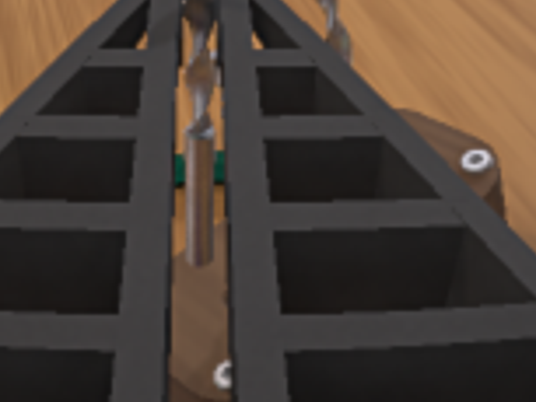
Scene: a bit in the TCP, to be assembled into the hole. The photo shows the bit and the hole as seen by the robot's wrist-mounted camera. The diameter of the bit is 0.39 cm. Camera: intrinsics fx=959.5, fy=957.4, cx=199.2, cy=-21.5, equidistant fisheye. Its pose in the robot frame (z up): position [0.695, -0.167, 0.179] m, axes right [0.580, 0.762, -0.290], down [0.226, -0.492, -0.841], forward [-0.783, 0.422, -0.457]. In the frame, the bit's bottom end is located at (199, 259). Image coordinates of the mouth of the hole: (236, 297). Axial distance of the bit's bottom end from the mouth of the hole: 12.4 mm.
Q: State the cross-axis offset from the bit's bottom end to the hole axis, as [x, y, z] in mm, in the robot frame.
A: [-1.0, 3.4, 0.0]
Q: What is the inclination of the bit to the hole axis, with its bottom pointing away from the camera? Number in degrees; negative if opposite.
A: +5
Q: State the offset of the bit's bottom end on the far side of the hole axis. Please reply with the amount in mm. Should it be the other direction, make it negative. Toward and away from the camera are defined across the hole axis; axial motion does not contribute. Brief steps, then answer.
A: Bottom at (199, 259), hole at (236, 297)
Gap along the axis ≈ 12.4 mm
Pushed straight in, it lands at (223, 313)
Its miss has a component of 10.1 px toward the camera
Scale that way ≈ 4.66 px/mm
Offset = 10.1 / 4.66 = 2.2 mm
=> -2.2
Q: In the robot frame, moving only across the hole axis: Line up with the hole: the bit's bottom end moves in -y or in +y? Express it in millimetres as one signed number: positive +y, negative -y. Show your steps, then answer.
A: Move right ≈ 2.8 mm, along [0.37, 0.93, 0.00]
Move away from the camera ≈ 2.2 mm, along [-0.93, 0.37, 0.00]
y: 2.8 × 0.93 + 2.2 × 0.37 = 3.4 mm
=> +3.4
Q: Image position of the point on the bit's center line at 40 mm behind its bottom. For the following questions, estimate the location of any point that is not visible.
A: (199, 21)
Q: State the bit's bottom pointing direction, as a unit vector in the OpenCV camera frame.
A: [0.00, 0.87, 0.48]
